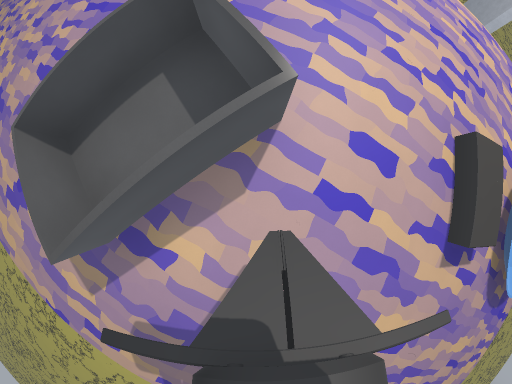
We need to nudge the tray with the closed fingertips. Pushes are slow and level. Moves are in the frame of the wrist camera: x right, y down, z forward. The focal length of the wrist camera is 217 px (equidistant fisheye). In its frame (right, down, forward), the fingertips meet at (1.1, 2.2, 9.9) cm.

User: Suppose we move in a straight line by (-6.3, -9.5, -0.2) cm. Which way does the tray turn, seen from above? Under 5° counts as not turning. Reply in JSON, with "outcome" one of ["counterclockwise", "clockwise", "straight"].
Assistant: {"outcome": "counterclockwise"}

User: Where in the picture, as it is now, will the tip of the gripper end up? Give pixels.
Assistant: (161, 58)

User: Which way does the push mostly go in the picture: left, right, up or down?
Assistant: up

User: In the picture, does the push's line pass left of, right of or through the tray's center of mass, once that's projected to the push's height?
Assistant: Right of it
